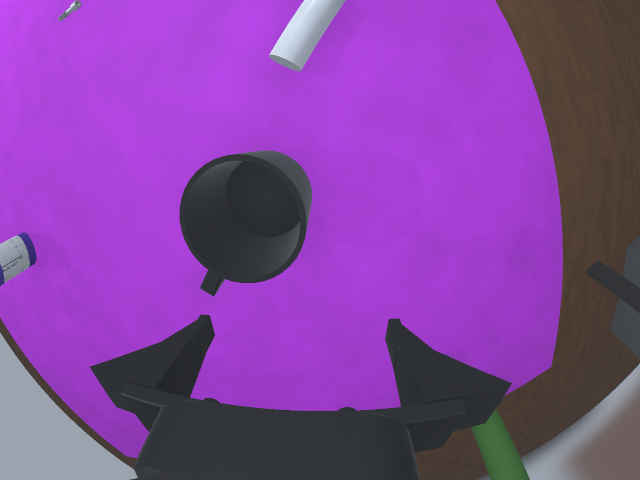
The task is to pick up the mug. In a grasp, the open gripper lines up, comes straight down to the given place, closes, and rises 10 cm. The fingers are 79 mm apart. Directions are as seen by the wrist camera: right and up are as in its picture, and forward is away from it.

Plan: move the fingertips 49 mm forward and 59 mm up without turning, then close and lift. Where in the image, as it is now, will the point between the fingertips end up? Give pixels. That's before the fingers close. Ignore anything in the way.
(303, 207)

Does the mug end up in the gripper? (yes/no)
yes
